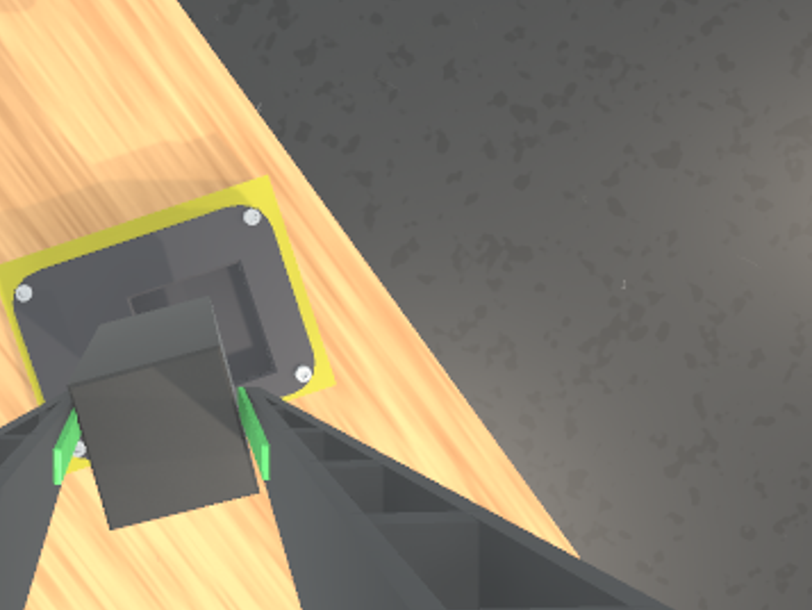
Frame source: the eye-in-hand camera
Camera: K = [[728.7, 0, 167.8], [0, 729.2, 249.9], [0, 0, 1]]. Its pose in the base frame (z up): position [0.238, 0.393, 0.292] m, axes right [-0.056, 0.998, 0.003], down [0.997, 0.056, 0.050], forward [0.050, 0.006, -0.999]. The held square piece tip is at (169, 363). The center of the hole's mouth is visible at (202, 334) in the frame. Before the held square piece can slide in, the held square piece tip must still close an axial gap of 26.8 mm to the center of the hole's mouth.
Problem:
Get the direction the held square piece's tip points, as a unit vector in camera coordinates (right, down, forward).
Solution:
[0.02, -0.11, 0.99]
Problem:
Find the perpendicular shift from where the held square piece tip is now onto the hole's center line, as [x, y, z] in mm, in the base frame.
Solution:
[-4.6, 10.8, 0.0]
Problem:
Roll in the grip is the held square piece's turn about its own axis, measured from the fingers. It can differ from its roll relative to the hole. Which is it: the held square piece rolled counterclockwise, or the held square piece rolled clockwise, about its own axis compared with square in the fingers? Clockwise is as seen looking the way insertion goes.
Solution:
counterclockwise
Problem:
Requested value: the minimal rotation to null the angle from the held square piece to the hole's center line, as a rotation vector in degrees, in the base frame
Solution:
[-1, -3, 0]
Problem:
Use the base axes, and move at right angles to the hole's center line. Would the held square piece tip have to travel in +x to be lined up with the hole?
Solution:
no
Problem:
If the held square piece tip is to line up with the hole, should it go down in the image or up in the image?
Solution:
up
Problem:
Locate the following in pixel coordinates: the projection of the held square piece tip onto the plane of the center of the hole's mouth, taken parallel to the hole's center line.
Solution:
(169, 346)
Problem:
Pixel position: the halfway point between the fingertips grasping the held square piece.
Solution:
(162, 401)
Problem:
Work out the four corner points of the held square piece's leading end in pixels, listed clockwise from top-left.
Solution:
(103, 325), (207, 298), (235, 400), (132, 426)
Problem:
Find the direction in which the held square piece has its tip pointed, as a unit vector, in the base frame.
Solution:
[-0.06, 0.02, -1.00]
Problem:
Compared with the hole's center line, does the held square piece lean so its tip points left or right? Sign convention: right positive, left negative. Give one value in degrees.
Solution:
1.3
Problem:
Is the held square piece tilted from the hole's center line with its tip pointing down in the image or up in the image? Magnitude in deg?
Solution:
up, 3.2 deg
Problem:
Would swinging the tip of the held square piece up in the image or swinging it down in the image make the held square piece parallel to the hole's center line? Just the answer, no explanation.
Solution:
down
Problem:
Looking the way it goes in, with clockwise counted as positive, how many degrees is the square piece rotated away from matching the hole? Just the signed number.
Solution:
+3.2
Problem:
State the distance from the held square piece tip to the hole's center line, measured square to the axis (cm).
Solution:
1.17 cm
